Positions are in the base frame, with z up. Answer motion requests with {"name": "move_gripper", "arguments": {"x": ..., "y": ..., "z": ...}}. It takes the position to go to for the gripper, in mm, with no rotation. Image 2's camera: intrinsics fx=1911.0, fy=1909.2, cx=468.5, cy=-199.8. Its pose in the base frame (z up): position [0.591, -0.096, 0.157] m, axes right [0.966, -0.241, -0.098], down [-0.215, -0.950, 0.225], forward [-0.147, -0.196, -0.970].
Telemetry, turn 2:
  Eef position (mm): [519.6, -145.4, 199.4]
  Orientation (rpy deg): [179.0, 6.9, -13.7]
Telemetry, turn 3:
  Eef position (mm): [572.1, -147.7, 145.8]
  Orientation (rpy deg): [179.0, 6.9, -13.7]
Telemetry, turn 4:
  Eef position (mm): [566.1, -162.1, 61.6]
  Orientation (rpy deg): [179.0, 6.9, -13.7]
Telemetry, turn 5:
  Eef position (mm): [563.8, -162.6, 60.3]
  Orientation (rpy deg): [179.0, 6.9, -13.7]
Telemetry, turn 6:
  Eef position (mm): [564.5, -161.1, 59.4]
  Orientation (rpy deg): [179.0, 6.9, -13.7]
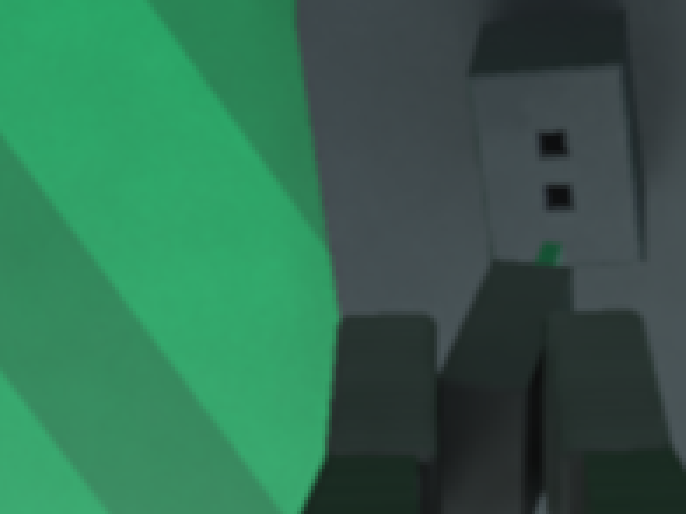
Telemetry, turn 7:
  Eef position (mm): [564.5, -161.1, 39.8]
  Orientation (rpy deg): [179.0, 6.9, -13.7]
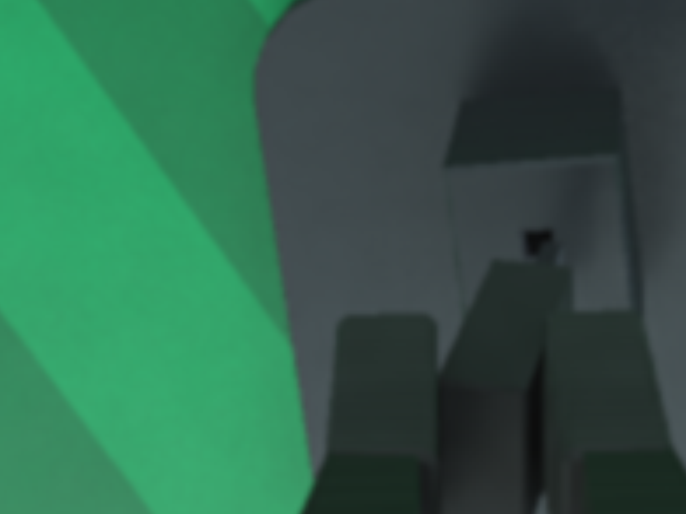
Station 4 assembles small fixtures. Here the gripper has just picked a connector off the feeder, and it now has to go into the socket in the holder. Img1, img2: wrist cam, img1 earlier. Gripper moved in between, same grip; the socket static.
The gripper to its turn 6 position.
{"name": "move_gripper", "arguments": {"x": 564.5, "y": -161.1, "z": 59.4}}
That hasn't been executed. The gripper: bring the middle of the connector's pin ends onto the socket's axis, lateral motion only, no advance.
{"name": "move_gripper", "arguments": {"x": 563.6, "y": -161.0, "z": 39.8}}
